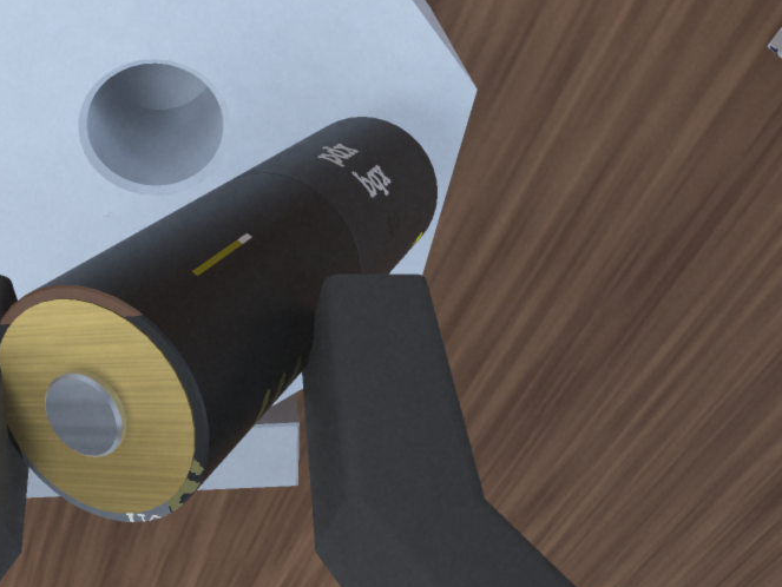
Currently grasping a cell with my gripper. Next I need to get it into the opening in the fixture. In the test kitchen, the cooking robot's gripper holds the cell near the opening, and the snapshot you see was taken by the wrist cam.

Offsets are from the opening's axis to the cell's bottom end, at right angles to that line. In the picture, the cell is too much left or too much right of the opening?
Too much right

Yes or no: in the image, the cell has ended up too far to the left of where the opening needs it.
No

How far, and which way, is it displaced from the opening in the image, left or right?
30.5 mm right

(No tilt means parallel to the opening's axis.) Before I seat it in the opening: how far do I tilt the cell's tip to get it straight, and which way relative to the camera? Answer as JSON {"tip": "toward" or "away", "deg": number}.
{"tip": "toward", "deg": 20}

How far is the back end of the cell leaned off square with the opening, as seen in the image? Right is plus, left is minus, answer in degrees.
-26°

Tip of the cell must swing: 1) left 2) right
1

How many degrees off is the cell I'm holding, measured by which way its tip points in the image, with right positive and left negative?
26°
